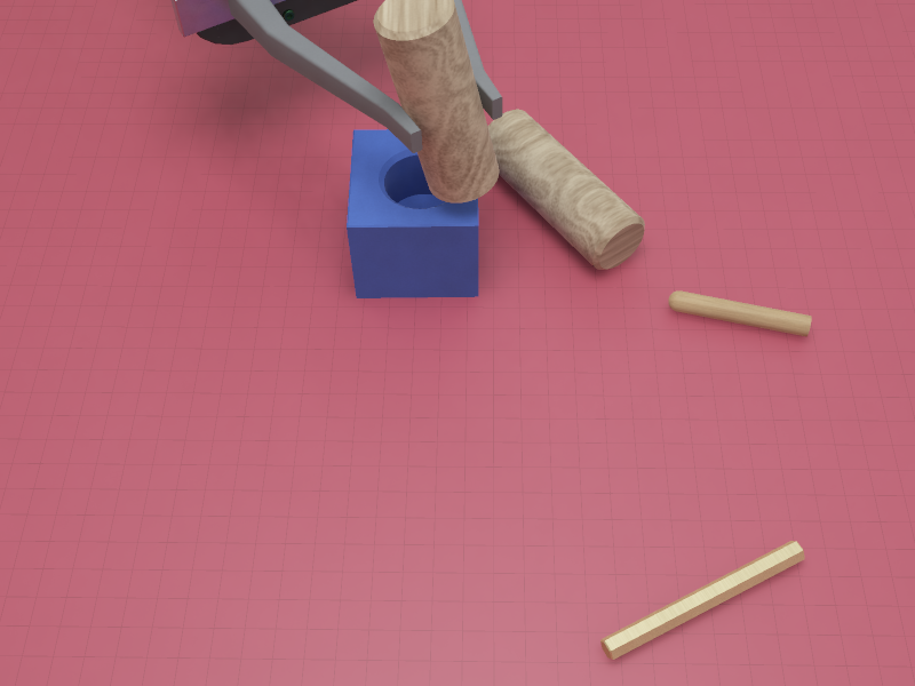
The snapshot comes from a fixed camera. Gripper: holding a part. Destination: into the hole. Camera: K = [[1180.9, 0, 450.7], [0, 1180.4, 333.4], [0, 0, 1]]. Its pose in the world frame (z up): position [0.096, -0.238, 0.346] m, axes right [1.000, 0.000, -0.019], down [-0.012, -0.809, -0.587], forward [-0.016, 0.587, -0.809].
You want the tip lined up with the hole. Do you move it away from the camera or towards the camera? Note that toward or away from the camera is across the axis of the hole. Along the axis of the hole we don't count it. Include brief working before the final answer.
Tip at [464, 180], hole at [420, 177]
Gap along the axis ≈ 8.6 mm
Pushed straight in, it lands at [464, 195]
Its miss has a component of 19.2 px towards the camera
Scale that way ≈ 1.9 px/mm
Offset = 19.2 / 1.9 = 10.1 mm
So: away

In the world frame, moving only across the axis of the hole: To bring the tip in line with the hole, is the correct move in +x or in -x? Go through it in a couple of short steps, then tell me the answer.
Move right ≈ -16.8 mm, along [1.00, 0.03, 0.00]
Move away from the camera ≈ 10.1 mm, along [-0.03, 1.00, 0.00]
x: -16.8 × 1.0 + 10.1 × -0.03 = -17.1 mm
So: -x

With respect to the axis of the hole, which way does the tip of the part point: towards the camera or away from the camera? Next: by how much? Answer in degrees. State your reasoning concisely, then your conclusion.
If it were straight, the part would be seen about 43° from end-on
It's seen about 46° from end-on
Its tail end leans 46 - 43 = 3° away from the camera, so its tip points towards the camera
So: towards, 3°

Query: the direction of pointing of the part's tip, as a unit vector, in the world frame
[0.20, -0.03, -0.98]

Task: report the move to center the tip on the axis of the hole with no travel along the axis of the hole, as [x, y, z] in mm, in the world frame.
[-17.1, 9.6, 0.0]

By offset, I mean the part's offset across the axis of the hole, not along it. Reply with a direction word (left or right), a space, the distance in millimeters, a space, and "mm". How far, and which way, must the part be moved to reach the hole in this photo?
left 16.8 mm

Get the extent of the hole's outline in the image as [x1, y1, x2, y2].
[383, 151, 457, 205]

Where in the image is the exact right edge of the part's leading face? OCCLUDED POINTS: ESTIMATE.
[494, 174]

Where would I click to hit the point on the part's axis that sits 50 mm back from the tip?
[434, 79]

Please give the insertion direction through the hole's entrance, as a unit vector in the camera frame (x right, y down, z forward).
[0.02, 0.59, 0.81]

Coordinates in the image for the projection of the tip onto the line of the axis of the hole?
[419, 162]

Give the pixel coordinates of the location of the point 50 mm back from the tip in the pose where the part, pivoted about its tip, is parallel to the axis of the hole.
[463, 79]
